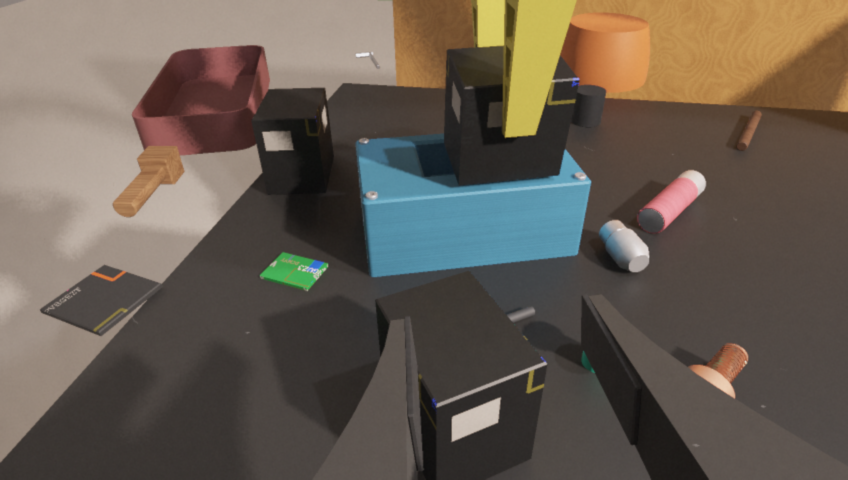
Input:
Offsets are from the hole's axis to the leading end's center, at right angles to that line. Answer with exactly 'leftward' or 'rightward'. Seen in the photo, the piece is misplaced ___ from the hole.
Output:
rightward
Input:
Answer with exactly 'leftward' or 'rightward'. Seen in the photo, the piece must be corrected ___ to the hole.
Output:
leftward
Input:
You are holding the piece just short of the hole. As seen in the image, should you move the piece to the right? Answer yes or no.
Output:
No
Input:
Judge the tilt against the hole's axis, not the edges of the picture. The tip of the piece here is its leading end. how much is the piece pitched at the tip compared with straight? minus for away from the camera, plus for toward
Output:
-7°
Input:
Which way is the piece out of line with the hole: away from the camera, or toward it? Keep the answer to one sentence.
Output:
It is out of line toward the camera.
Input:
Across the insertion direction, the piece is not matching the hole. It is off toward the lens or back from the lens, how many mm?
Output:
Toward the lens, 16 mm.
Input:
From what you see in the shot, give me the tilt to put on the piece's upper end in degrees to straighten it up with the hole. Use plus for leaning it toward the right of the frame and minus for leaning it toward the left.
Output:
-2°
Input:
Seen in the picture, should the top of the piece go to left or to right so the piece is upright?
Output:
left
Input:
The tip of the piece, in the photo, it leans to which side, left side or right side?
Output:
left
